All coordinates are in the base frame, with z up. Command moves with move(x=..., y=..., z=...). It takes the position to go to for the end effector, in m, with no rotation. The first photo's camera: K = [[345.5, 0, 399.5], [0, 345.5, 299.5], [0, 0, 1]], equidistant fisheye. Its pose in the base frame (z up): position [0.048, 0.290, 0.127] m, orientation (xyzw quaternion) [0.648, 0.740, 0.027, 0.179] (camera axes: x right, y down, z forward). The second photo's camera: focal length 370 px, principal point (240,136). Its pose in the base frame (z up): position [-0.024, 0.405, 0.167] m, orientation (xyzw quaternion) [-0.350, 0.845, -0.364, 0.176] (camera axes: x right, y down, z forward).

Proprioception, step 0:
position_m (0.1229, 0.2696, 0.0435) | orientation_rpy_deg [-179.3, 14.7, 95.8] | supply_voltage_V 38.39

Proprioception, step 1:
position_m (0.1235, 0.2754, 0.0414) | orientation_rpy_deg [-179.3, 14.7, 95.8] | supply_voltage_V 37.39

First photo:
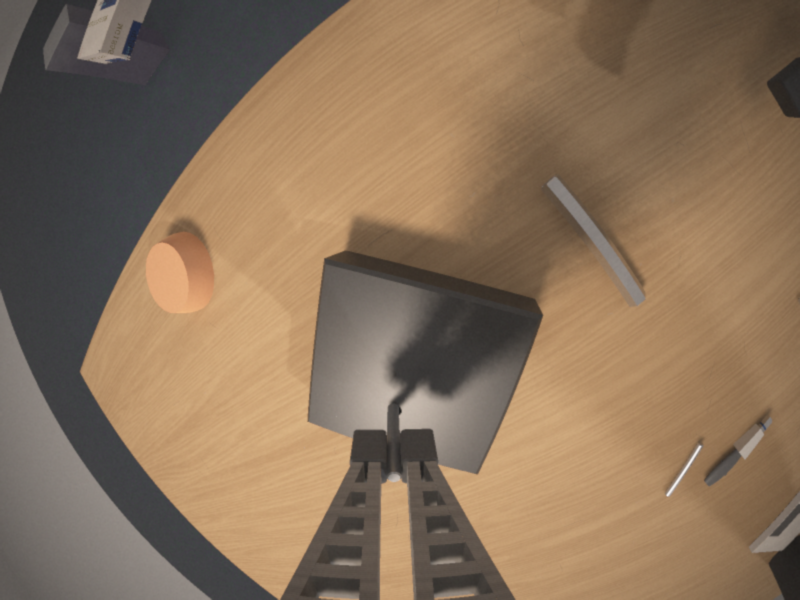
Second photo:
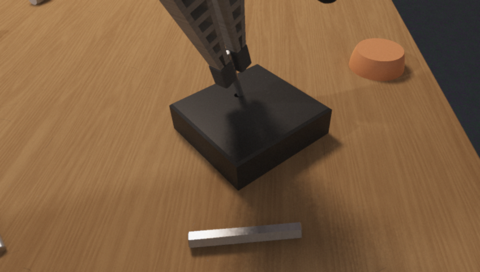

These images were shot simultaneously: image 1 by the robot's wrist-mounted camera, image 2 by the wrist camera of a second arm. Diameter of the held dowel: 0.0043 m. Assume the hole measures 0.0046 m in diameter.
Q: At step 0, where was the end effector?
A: (0.1229, 0.2696, 0.0435)
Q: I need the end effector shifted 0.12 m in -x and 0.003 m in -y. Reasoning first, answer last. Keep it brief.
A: Now at (0.1235, 0.2754, 0.0414)
Move by (-0.1200, -0.0030, 0.0000)
x: 0.1235 - 0.1200 = 0.0035
y: 0.2754 - 0.0030 = 0.2724
z: 0.0414 + 0.0000 = 0.0414
Final answer: move(x=0.0035, y=0.2724, z=0.0414)
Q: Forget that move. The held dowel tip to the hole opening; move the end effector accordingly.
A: move(x=0.1251, y=0.2763, z=0.0406)
